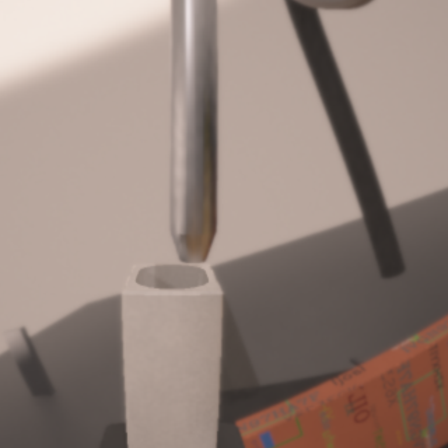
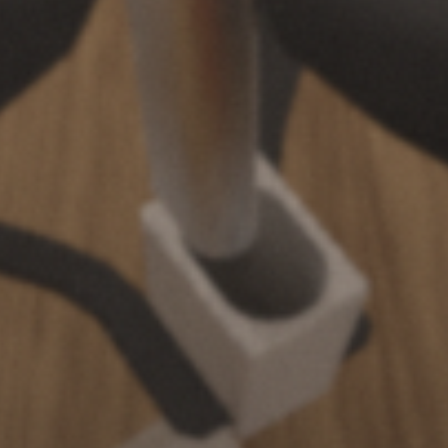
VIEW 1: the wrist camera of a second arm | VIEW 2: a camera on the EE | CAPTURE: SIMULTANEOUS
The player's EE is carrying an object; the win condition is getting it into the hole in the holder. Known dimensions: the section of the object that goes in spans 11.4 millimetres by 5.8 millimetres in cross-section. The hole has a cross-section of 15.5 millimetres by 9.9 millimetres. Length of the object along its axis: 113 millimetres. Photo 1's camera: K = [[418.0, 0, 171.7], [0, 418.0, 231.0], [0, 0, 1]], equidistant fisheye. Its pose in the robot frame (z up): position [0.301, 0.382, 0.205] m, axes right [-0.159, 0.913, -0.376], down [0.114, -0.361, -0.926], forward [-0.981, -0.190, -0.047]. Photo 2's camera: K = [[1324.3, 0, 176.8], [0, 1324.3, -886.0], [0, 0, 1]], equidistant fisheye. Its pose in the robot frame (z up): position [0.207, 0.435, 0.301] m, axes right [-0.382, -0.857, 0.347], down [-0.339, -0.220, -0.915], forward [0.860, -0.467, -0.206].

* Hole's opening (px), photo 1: (172, 275)
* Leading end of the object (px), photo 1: (192, 256)
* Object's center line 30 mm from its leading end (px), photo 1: (193, 26)
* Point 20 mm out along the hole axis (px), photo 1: (172, 131)
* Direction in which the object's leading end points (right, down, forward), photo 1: [0.00, 0.98, 0.18]
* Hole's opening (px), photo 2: (253, 250)
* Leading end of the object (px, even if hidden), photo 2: (204, 222)
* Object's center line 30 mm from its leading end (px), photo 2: (192, 62)
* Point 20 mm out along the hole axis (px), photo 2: (263, 171)
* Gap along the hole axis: 3.3 mm
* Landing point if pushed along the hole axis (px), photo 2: (203, 234)
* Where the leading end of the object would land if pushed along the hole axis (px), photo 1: (192, 281)
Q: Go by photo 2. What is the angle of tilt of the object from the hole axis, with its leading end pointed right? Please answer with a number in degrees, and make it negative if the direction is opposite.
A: +2.3
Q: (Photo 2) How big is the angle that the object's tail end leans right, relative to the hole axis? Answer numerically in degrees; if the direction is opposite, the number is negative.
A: -2.3
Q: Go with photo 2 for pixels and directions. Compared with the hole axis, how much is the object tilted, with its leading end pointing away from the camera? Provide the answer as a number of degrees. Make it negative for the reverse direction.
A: -3.0
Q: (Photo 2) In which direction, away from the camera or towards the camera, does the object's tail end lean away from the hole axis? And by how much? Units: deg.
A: Away, 3.0°
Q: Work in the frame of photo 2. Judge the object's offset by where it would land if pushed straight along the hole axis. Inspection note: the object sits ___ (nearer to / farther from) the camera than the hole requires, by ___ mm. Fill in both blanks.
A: Farther from, 1.5 mm
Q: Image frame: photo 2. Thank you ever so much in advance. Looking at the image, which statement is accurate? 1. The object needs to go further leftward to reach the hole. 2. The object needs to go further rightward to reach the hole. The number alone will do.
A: 2
